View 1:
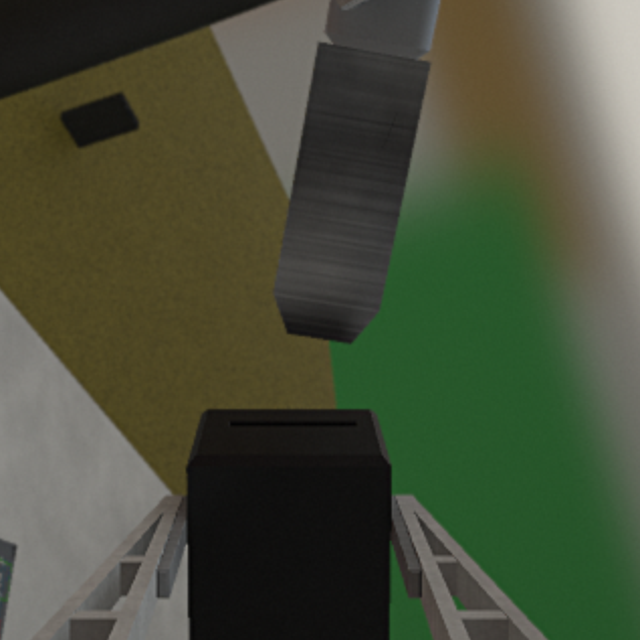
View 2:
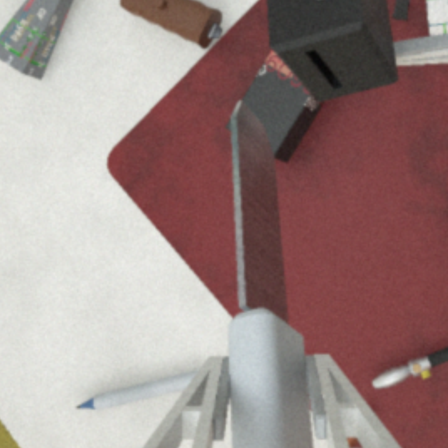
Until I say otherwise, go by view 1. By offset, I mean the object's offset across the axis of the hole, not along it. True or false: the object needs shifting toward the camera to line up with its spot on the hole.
True
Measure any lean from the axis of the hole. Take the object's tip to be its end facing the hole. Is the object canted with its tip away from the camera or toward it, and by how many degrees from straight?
Tip away from the camera, 5°
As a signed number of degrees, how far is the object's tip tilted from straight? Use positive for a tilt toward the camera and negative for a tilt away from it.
-5°
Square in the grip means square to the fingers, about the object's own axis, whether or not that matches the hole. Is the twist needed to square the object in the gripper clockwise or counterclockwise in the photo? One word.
clockwise
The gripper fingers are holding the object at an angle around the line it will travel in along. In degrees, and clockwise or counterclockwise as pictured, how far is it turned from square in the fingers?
26 degrees, counterclockwise
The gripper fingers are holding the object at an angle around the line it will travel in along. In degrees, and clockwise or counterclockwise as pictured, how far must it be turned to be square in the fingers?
26 degrees, clockwise
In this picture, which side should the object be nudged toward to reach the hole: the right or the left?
It should be nudged toward the left.
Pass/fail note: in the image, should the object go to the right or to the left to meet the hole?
To the left
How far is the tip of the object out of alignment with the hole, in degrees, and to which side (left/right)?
10 degrees, left
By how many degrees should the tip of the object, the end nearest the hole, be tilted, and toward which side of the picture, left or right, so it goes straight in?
10° to the right
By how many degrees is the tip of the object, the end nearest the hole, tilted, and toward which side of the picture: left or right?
10° to the left
